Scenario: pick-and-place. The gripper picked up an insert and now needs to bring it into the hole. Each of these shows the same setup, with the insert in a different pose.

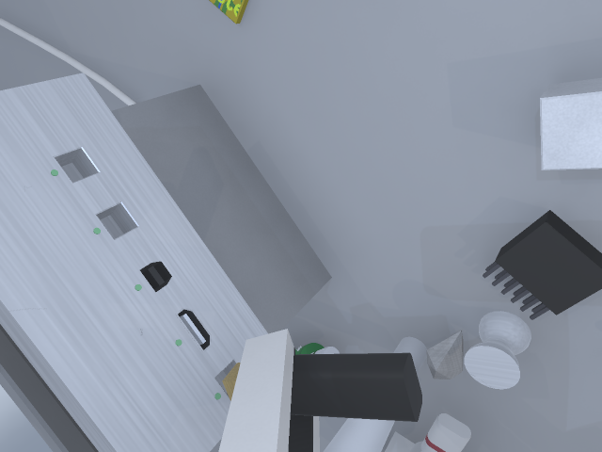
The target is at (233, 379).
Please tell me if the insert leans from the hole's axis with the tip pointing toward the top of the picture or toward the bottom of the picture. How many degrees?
Up, 12°
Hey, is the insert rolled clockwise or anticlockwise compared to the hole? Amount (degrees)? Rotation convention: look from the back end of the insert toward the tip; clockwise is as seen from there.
0°
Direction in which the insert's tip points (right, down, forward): [-0.88, 0.13, 0.46]

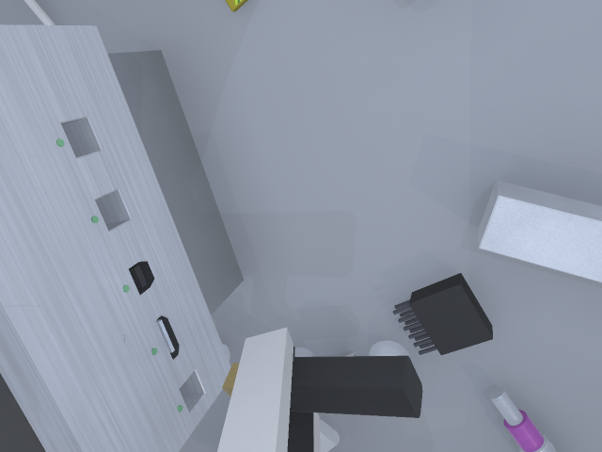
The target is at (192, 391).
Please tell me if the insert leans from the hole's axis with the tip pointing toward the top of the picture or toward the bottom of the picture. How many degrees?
Up, 2°
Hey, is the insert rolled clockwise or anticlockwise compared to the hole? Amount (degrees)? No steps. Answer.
Anticlockwise, 19°
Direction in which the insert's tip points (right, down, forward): [-0.88, 0.13, 0.46]

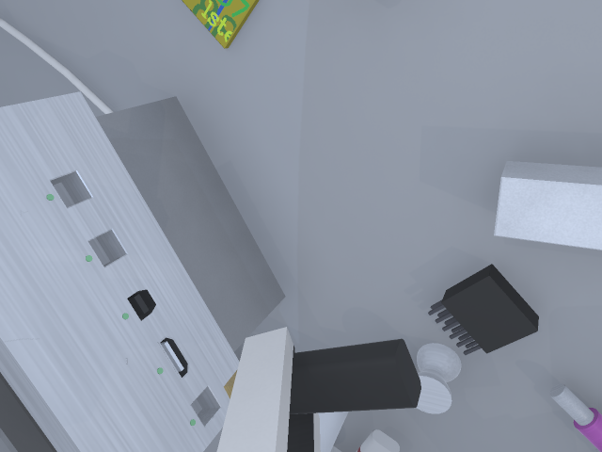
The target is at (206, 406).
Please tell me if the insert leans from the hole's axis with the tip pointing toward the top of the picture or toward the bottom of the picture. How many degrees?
Up, 1°
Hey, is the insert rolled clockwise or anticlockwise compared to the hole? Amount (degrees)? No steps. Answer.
0°
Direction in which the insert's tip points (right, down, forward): [-0.84, 0.24, 0.49]

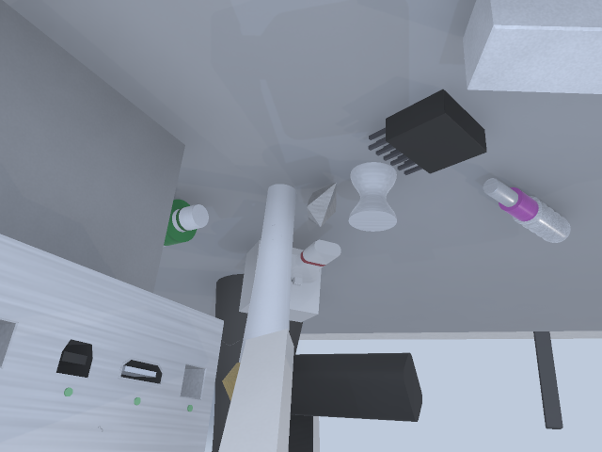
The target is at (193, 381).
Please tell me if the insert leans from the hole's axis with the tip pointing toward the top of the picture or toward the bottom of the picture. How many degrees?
0°
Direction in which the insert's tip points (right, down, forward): [-0.88, 0.13, 0.46]

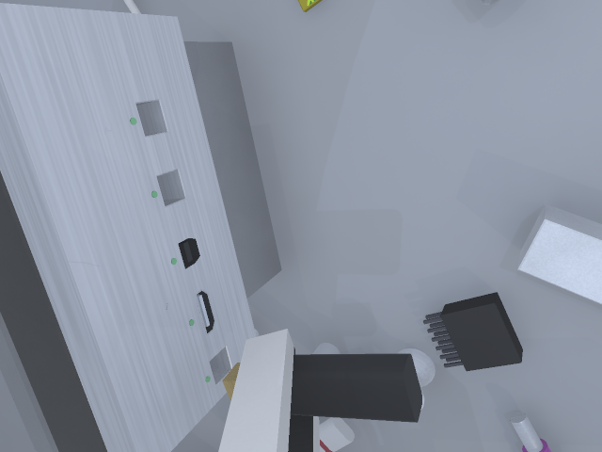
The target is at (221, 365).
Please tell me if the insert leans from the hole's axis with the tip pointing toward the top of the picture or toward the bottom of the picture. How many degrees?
Down, 6°
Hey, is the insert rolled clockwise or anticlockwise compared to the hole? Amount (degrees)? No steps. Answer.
Anticlockwise, 4°
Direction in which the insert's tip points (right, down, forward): [-0.88, 0.13, 0.46]
